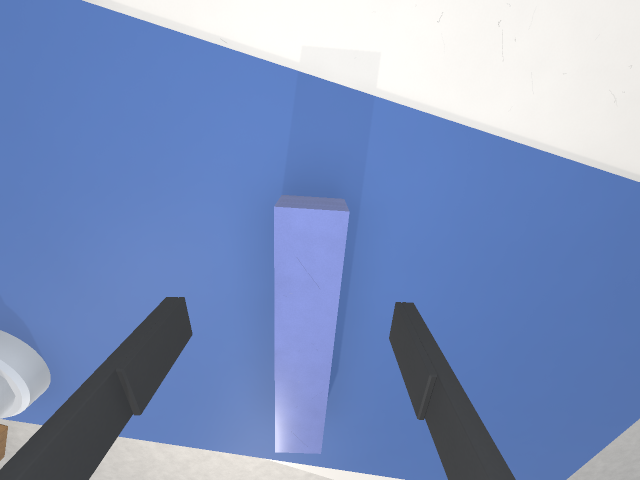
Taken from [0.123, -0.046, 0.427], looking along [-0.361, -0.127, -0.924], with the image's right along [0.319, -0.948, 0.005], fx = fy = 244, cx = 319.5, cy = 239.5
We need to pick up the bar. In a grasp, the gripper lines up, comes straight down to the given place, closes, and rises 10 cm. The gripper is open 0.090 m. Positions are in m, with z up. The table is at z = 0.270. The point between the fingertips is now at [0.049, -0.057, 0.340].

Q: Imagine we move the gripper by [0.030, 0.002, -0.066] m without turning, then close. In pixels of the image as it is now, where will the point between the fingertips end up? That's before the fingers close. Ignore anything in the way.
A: [311, 212]

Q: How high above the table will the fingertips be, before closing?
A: 0.004 m

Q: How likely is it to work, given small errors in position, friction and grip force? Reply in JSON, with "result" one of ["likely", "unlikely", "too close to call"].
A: {"result": "likely"}

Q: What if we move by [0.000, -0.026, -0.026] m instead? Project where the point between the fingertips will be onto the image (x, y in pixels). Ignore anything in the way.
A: [340, 298]

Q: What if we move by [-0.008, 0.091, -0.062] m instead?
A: [160, 226]

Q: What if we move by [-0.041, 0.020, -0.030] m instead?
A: [245, 327]

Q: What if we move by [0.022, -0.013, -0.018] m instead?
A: [332, 264]
